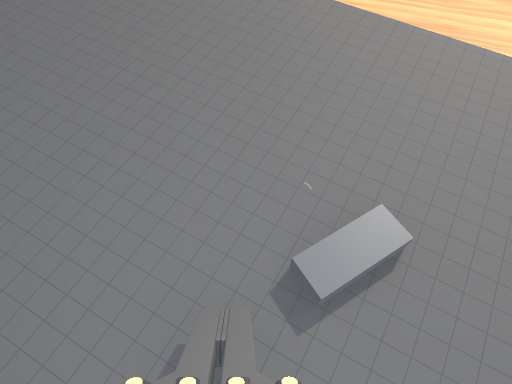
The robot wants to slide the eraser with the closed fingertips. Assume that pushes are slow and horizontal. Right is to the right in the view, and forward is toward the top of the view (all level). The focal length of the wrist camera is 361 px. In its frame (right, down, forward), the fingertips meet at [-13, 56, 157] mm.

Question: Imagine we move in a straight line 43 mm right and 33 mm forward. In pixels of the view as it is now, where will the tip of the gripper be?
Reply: [317, 250]

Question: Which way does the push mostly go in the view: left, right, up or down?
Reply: right

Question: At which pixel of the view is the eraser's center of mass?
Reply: [350, 252]

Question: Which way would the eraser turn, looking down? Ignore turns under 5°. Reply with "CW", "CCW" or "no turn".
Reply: CW
